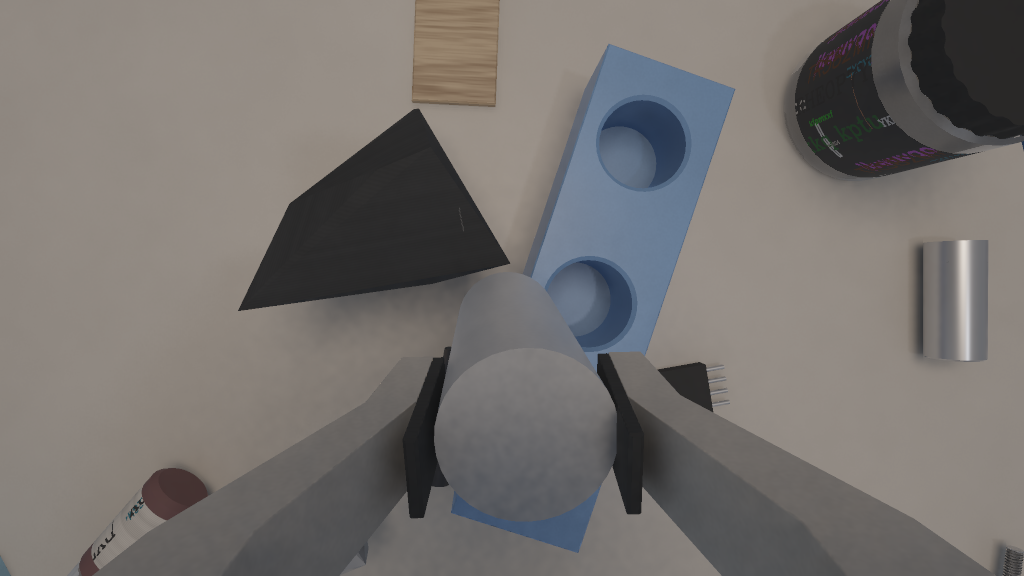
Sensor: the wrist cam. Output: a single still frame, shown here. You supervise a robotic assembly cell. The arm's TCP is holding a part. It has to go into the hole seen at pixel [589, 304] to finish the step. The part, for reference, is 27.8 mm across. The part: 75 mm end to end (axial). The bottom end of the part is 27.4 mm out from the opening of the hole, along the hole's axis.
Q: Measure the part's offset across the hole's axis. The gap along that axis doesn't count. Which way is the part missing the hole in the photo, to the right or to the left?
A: It's missing it to the left.
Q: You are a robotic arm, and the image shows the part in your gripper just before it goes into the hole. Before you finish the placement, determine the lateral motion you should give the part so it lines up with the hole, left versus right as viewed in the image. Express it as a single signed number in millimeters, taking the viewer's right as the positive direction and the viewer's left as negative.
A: +29.1 mm
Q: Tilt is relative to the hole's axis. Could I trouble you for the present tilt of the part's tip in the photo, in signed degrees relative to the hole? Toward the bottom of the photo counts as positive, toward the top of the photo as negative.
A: -9°
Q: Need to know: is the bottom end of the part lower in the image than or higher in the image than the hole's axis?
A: lower
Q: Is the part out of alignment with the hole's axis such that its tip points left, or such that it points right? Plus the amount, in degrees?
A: 0°
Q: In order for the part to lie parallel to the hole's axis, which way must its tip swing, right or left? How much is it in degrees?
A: 0°
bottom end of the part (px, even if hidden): [507, 319]
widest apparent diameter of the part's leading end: 87 px
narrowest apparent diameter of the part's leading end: 84 px
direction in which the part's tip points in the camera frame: [-0.04, -0.17, 0.98]
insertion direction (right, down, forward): [-0.04, -0.02, 1.00]
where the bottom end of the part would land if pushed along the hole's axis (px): [504, 312]
